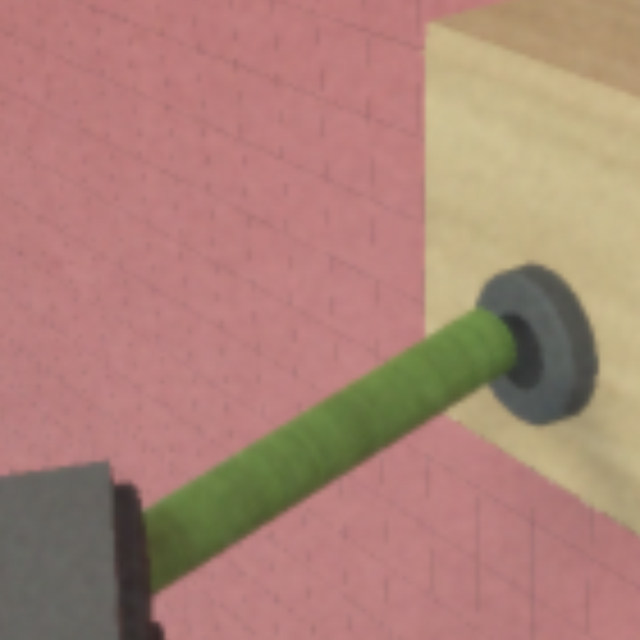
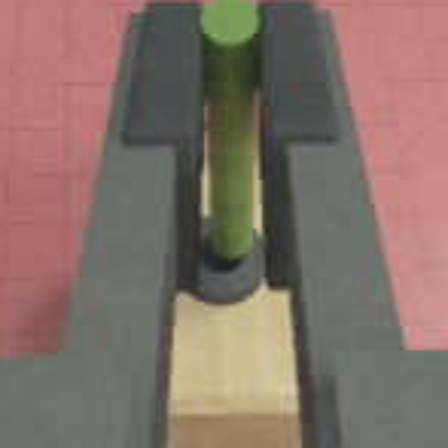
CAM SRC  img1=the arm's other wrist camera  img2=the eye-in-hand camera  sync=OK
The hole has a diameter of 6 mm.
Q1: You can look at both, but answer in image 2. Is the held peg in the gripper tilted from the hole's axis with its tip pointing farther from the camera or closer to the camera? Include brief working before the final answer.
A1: If it were straight, the held peg would be seen about 34° from end-on
It's seen about 22° from end-on
Its rear end leans 34 - 22 = 12° closer to the camera, so its tip points farther from the camera
Answer: farther

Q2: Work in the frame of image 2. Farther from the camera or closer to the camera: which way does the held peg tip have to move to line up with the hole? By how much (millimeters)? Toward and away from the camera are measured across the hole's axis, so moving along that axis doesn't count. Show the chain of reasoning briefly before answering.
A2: Image 2: tip at (232, 237), hole at (221, 252)
Image 1: tip at (487, 341), hole at (517, 351)
Let g be the gap along the axis, d the offset away from image 2's camera, and s the offset to the right in image 2
s ≈ 1.1 mm
In image 2 it looks 1.9 mm out along the axis: 0.55 g + 0.84 d = 1.9
In image 1 it looks 1.8 mm out along the axis: 0.83 g + 0.41 d - 0.37 s = 1.8
Solving: g = 2.3 mm, d = 0.8 mm
Answer: 0.8 mm closer

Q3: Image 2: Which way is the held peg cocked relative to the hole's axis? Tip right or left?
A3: right
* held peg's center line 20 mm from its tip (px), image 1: (290, 464)
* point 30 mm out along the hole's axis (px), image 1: (164, 471)
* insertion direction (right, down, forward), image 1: [0.89, -0.32, 0.31]
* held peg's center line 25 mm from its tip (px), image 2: (231, 149)
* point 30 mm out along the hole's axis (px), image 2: (243, 100)
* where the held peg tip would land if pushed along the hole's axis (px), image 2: (230, 247)
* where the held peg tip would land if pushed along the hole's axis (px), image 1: (512, 333)
